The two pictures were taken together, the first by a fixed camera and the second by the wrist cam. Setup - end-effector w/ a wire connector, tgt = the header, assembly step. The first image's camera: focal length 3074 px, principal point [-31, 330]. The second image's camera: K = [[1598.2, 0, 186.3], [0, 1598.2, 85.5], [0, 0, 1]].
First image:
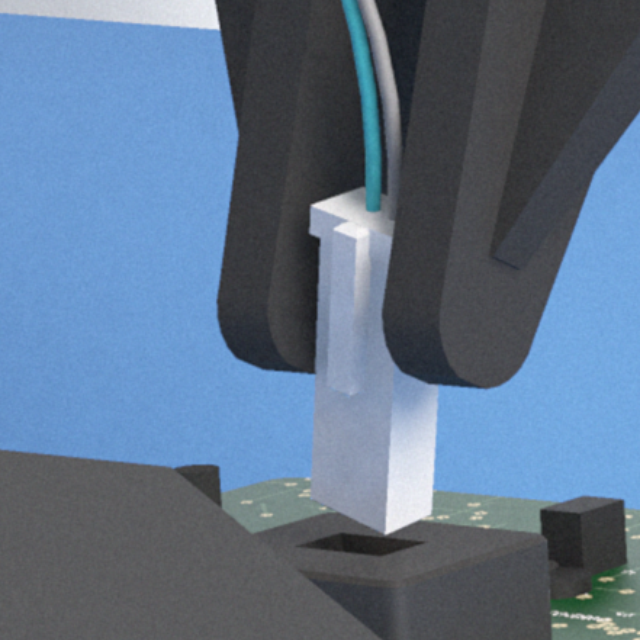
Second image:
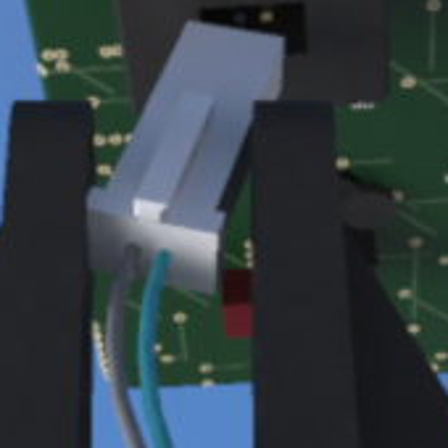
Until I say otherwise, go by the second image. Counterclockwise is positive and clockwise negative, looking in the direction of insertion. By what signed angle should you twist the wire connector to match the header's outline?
+5°

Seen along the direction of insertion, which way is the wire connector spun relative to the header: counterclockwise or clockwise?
It's spun clockwise.

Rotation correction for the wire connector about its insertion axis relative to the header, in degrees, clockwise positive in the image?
-5

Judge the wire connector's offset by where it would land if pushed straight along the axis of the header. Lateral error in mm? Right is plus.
-1.4 mm

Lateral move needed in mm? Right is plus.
1.4 mm

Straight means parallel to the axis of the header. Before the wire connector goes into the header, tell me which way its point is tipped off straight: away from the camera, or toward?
Away

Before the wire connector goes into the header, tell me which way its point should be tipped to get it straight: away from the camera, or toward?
Toward

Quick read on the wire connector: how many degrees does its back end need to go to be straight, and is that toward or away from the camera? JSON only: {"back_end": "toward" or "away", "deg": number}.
{"back_end": "away", "deg": 9}

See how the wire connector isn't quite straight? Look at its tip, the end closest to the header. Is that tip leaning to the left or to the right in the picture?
Right
